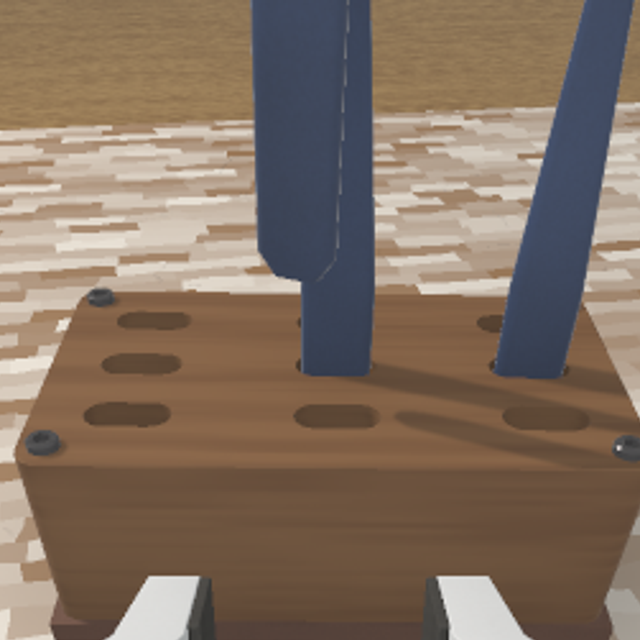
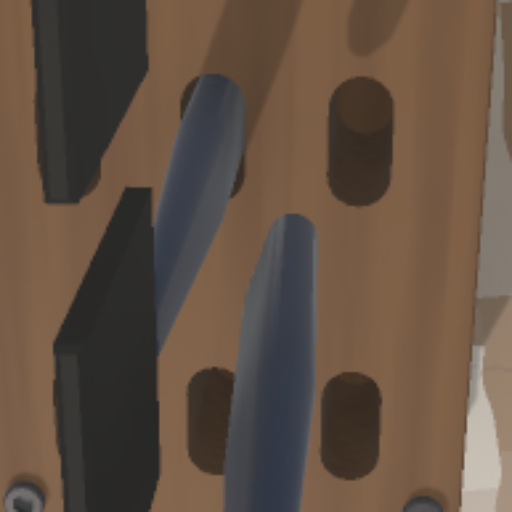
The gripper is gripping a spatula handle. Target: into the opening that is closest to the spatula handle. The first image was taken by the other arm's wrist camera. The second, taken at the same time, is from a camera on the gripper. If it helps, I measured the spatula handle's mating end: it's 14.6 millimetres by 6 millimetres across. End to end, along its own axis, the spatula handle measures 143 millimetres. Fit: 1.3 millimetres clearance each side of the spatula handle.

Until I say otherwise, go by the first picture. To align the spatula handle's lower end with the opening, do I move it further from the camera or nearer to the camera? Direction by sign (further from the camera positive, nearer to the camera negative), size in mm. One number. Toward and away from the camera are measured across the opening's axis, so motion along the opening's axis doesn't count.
-9
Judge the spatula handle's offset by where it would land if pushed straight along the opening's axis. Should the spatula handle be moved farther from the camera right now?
No
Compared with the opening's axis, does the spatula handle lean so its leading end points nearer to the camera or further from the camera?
further
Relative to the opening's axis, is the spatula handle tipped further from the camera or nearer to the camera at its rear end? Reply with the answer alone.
nearer
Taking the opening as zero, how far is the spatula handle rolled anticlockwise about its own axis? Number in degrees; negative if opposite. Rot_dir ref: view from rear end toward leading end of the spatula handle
-19
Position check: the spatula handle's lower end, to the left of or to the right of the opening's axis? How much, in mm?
left, 8 mm
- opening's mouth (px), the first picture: [337, 416]
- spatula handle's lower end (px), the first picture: [296, 275]
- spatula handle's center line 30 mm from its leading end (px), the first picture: [298, 79]
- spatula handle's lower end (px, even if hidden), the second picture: [281, 259]
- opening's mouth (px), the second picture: [360, 142]
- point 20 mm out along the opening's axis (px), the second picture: [355, 190]
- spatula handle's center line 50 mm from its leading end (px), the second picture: [269, 424]
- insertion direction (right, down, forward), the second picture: [0.08, -0.54, 0.84]
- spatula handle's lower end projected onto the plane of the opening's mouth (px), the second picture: [293, 200]
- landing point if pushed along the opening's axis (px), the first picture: [297, 392]
